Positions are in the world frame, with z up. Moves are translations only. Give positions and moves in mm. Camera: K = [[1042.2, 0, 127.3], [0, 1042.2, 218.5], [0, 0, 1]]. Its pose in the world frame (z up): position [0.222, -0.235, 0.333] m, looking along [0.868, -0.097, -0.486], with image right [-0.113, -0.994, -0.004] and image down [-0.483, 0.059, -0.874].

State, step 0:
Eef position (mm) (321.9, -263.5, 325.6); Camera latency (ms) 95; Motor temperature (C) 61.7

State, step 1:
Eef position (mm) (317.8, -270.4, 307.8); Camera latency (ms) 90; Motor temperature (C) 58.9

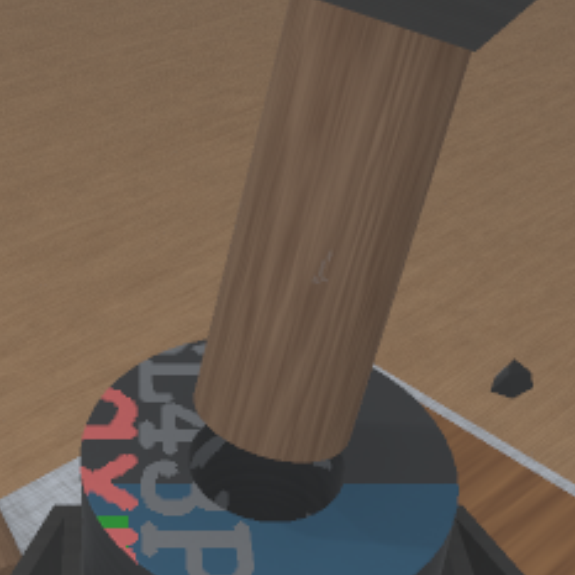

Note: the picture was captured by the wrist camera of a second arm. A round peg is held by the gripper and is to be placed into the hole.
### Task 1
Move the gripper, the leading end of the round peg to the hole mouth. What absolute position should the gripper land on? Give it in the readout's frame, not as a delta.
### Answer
(318.4, -270.4, 300.3)

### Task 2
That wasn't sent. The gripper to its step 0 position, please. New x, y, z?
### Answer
(321.9, -263.5, 325.6)

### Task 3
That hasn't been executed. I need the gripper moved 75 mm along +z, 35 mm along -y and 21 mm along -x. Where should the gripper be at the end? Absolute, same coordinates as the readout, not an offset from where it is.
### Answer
(296.8, -305.4, 382.8)
